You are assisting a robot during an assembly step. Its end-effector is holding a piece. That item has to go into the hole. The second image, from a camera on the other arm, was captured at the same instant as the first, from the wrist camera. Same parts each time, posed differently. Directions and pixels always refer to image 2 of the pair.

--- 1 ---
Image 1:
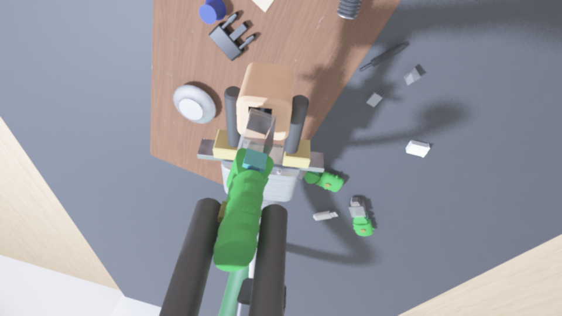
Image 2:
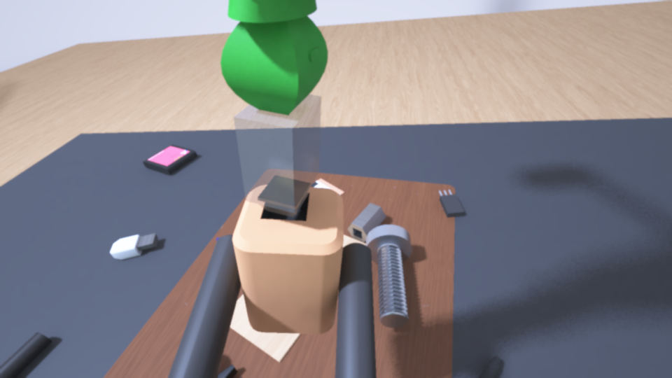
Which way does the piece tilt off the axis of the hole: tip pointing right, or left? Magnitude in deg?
0°
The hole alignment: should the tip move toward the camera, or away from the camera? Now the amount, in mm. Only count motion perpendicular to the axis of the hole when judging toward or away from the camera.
0 mm
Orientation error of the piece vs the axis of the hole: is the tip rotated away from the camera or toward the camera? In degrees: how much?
0°
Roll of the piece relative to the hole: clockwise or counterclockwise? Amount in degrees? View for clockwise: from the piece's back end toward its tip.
Clockwise, 16°
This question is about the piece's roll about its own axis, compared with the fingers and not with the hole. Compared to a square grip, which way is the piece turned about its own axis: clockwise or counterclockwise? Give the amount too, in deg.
Clockwise, 16°
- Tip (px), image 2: (285, 205)
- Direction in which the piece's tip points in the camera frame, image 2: [-0.07, 0.79, 0.61]

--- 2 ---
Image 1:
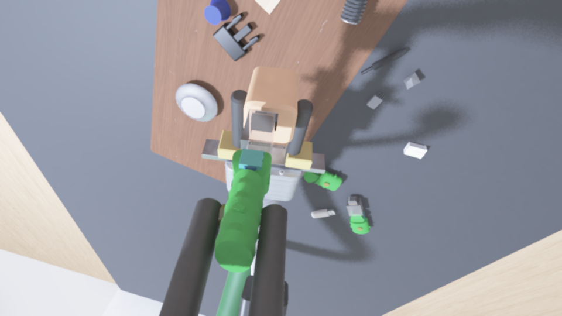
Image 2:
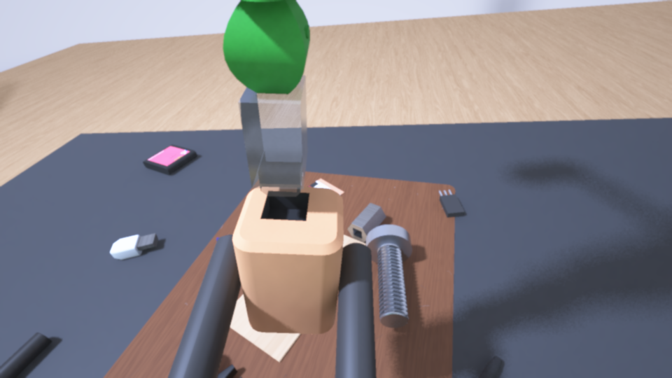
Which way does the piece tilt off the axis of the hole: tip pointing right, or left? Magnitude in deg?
Right, 2°
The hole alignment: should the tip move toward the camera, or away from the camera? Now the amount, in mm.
Toward, 6 mm
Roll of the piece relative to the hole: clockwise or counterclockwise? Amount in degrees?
Counterclockwise, 1°
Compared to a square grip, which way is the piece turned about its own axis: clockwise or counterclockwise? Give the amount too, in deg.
0°
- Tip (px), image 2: (283, 188)
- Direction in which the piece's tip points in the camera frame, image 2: [-0.05, 0.79, 0.61]

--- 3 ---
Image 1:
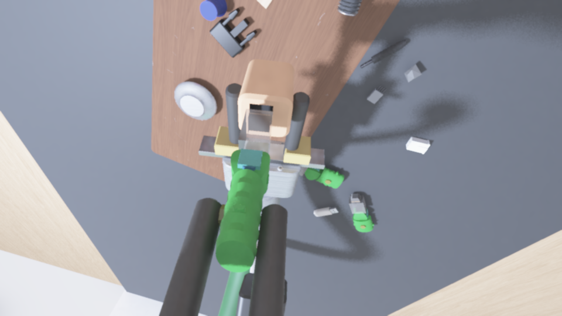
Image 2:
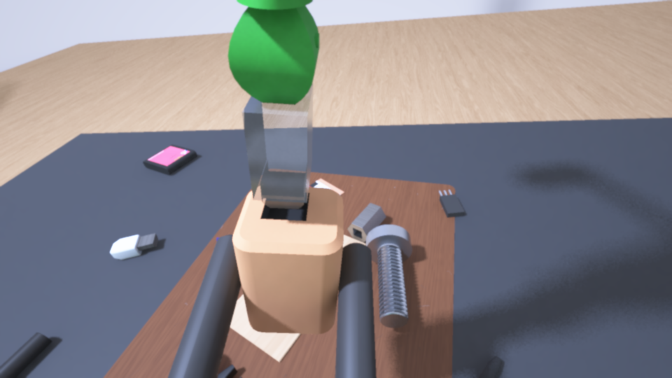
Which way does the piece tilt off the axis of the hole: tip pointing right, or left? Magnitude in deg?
0°
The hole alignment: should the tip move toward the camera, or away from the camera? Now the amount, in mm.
0 mm
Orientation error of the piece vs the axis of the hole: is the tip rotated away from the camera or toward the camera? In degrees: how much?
0°
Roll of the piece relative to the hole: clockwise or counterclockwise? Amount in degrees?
0°
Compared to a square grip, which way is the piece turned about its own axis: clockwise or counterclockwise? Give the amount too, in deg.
0°
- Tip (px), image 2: (286, 199)
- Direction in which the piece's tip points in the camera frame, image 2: [-0.07, 0.79, 0.61]

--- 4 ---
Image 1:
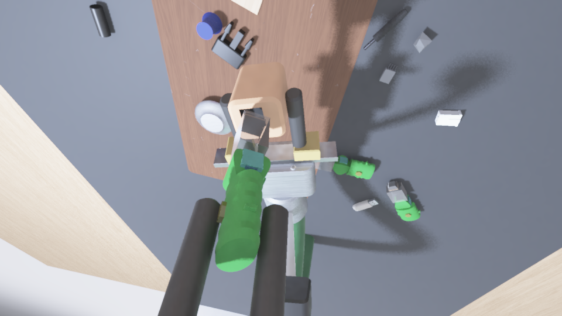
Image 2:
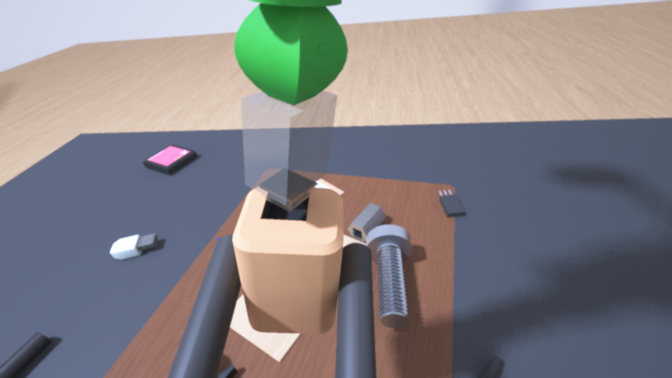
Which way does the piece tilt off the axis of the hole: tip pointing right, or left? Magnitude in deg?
Left, 4°
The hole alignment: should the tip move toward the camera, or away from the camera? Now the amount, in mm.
0 mm
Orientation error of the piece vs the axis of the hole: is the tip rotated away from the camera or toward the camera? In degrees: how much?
Toward, 1°
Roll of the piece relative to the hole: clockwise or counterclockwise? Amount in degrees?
Clockwise, 31°
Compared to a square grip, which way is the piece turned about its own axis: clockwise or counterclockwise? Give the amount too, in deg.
Clockwise, 17°
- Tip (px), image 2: (287, 199)
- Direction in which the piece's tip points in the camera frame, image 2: [-0.14, 0.80, 0.58]
